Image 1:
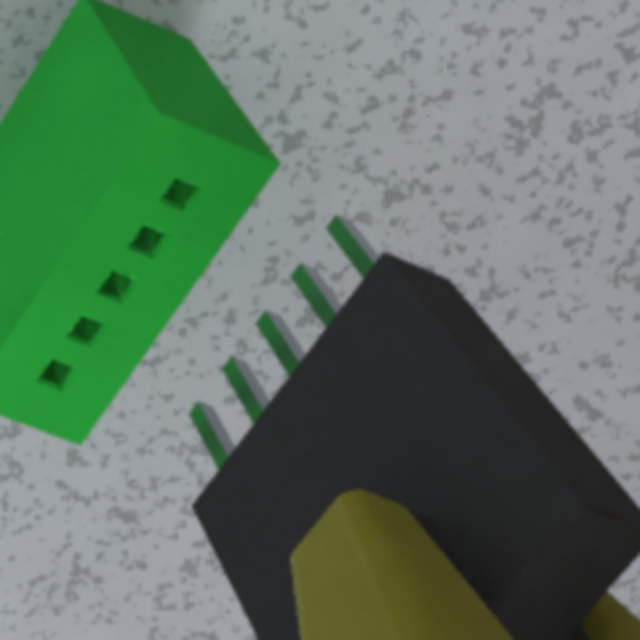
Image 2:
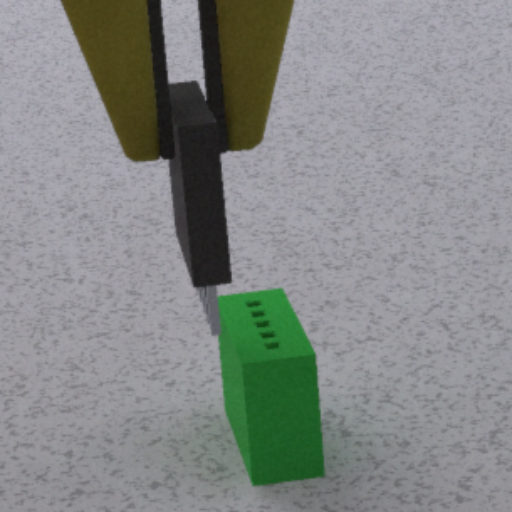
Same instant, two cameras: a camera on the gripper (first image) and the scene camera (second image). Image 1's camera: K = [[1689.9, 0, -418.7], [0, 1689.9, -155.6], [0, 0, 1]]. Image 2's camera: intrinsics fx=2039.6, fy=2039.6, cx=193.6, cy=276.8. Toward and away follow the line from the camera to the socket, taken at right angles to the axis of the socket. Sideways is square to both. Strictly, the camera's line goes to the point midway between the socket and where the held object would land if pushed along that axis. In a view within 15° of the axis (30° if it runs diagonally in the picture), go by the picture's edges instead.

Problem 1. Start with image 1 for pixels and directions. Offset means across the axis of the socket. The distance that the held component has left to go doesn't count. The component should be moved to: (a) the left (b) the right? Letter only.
a
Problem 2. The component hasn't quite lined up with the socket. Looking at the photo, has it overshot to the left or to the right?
It has overshot to the right.
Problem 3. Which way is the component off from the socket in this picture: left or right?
right
